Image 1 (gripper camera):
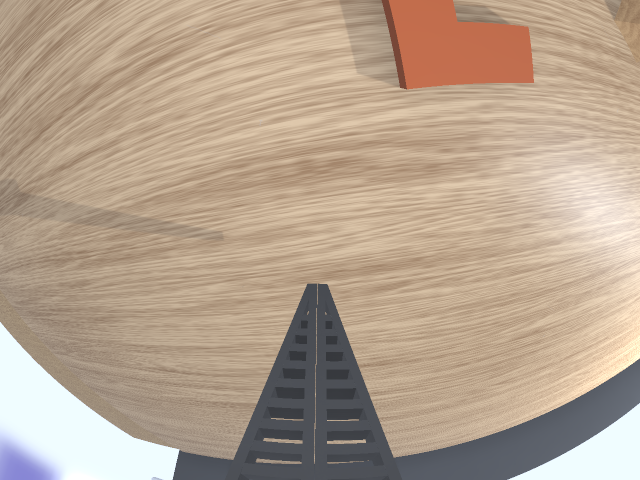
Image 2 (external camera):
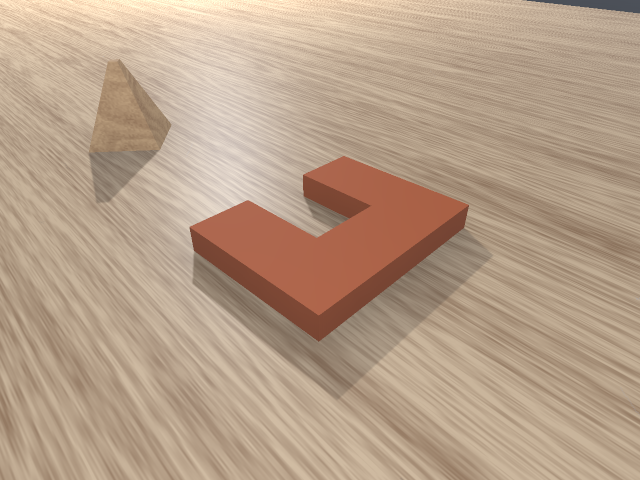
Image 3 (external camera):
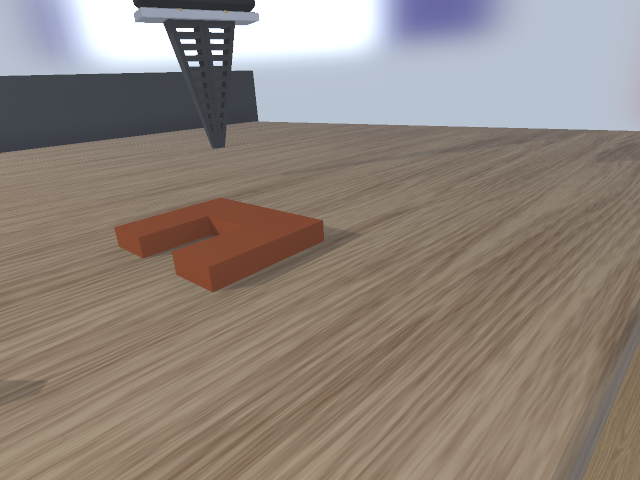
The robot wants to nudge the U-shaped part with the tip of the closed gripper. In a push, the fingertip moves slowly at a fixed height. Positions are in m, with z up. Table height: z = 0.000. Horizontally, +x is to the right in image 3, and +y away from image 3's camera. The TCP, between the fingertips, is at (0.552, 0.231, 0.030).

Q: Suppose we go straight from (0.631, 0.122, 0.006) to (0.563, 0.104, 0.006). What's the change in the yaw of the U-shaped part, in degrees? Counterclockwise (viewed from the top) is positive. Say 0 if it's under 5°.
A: 34
